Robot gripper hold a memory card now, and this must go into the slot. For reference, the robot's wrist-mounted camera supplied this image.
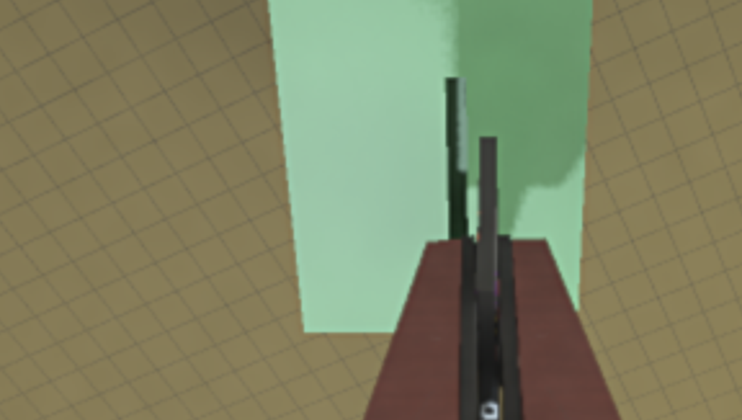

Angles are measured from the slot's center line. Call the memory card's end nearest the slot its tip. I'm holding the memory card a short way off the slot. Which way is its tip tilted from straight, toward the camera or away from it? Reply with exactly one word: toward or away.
toward
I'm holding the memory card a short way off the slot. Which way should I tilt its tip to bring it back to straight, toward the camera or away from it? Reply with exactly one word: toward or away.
away
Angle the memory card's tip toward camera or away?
away
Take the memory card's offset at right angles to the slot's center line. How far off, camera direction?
4.3 mm too far from the camera.
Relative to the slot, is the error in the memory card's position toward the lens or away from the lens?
Away from the lens
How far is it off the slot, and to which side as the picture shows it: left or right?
4.2 mm to the right
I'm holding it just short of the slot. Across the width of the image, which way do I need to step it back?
To the left.
